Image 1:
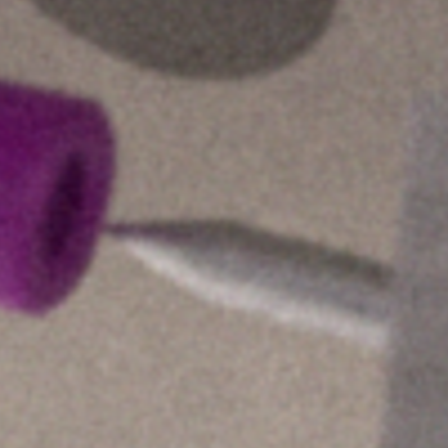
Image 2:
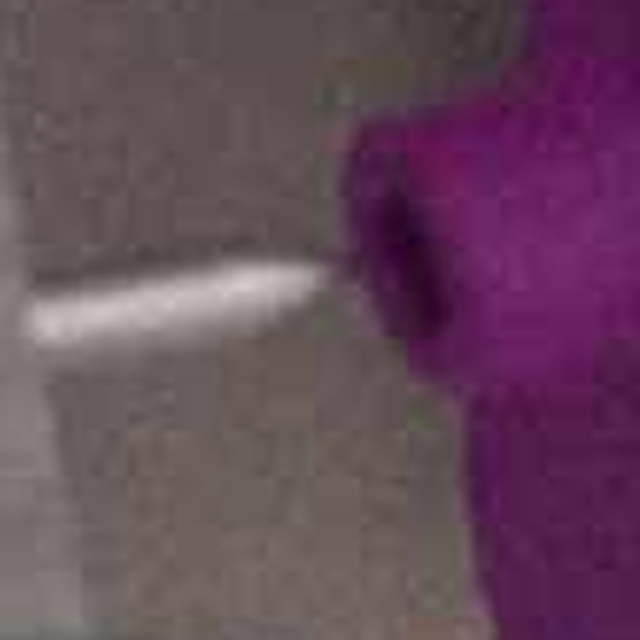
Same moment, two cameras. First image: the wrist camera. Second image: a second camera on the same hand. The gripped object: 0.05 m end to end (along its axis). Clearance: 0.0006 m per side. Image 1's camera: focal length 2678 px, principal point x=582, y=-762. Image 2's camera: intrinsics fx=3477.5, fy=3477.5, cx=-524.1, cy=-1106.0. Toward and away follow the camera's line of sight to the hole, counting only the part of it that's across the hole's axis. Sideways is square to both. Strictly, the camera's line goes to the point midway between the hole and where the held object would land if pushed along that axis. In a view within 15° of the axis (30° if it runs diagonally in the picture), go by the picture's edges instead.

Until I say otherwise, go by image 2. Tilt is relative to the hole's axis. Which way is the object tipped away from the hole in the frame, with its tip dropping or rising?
dropping
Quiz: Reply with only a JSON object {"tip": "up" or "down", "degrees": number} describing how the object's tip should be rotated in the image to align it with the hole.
{"tip": "up", "degrees": 5}
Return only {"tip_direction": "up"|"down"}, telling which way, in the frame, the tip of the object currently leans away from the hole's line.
{"tip_direction": "down"}
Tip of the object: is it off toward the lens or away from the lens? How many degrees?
Away from the lens, 5°
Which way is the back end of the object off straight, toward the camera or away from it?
Toward the camera, by 5°.
